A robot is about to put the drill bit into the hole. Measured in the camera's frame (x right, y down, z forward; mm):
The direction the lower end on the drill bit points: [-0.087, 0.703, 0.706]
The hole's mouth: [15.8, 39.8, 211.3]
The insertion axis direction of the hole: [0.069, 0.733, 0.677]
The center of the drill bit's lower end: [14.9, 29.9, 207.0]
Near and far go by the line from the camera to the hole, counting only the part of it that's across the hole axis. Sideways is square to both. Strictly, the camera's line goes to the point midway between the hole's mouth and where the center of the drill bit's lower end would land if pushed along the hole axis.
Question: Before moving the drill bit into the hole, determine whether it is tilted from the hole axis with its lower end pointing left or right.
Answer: Left
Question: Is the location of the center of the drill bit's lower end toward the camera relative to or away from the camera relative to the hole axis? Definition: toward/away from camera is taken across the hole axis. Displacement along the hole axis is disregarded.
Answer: Away
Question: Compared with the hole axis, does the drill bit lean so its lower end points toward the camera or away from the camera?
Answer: Away
